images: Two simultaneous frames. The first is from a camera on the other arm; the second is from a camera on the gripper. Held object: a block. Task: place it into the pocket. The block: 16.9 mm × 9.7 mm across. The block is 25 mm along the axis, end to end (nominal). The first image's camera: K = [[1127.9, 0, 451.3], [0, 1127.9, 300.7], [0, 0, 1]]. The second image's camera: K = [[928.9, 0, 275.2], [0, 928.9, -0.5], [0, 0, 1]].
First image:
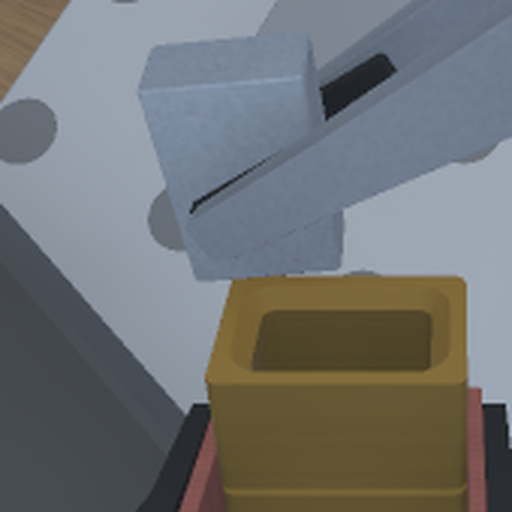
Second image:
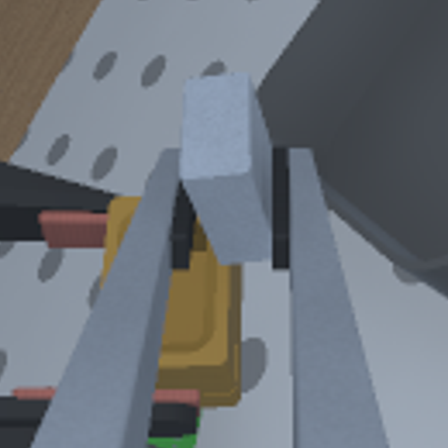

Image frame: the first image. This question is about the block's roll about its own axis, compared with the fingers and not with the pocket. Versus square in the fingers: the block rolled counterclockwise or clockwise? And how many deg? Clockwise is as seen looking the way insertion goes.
1.4° counterclockwise
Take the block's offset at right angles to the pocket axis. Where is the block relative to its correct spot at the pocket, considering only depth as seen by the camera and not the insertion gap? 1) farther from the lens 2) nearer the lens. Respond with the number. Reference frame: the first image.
1
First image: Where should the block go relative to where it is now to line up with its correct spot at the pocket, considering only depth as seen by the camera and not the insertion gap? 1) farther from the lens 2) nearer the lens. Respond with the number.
2
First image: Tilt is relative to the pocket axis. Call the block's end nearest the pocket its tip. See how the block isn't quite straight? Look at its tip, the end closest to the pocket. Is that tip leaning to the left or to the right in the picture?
Right
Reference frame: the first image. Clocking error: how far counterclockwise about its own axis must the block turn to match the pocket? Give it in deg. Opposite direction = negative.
-1.4
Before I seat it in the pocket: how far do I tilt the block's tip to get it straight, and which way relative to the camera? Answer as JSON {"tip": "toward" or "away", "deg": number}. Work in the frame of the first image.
{"tip": "toward", "deg": 5.6}
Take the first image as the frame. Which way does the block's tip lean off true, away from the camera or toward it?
Away
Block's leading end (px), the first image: (271, 251)
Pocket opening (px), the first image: (342, 326)
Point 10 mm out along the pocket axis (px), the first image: (337, 248)
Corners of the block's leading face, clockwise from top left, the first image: (206, 231), (345, 219), (341, 271), (194, 284)
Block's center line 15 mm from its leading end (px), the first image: (245, 143)
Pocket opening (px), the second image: (165, 276)
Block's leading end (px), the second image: (249, 213)
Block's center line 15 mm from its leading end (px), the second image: (230, 162)
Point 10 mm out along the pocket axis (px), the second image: (154, 250)
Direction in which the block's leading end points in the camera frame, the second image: [0.17, 0.66, 0.73]
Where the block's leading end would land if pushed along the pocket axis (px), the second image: (250, 216)
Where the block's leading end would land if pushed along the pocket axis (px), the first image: (273, 260)
